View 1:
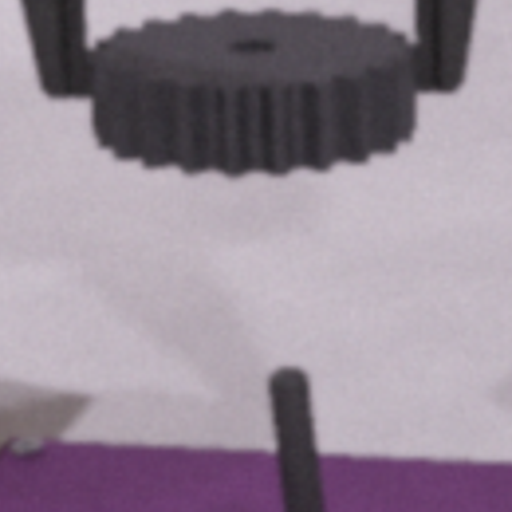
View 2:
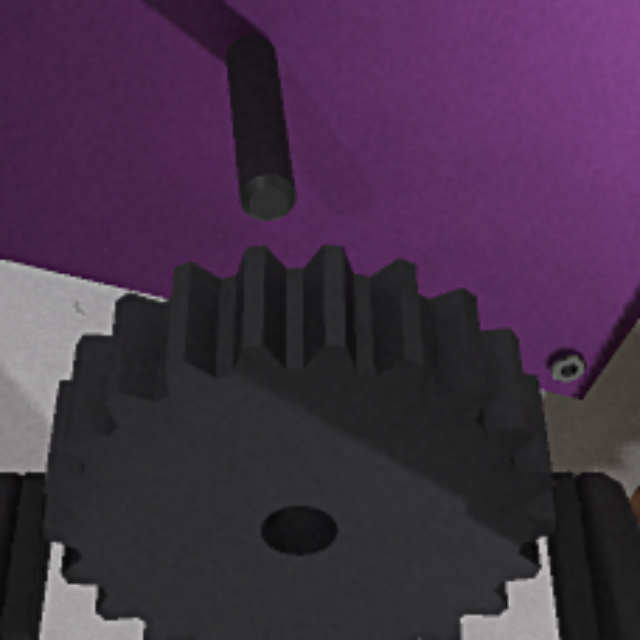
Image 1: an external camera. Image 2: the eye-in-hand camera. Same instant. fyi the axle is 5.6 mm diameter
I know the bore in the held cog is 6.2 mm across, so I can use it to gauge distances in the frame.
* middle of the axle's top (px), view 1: (287, 370)
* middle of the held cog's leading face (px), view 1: (255, 132)
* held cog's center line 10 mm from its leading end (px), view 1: (252, 53)
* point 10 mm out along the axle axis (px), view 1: (278, 298)
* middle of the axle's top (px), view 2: (268, 203)
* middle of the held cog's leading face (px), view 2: (299, 432)
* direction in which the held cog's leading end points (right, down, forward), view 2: [0.00, -0.76, 0.65]
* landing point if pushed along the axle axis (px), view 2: (271, 203)
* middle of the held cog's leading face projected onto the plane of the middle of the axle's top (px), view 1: (285, 371)

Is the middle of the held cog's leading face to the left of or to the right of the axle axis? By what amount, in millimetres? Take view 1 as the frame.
0 mm

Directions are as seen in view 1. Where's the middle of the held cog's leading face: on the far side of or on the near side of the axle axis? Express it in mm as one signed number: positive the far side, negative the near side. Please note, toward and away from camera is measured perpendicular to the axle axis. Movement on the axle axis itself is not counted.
0

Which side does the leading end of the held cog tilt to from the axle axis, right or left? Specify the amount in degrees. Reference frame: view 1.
left, 4.9 degrees

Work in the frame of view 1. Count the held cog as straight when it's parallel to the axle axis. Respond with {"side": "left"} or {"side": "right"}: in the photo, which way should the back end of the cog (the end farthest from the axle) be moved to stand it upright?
{"side": "left"}

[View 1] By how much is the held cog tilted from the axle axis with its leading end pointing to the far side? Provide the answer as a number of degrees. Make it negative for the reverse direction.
-1.4

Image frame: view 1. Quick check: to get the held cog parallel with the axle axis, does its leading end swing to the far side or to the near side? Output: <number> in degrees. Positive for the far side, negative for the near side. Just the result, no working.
1.4

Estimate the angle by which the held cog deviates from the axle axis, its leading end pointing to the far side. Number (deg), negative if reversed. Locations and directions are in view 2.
-1.2

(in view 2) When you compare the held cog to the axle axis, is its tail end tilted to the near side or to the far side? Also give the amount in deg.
far side, 1.2 degrees
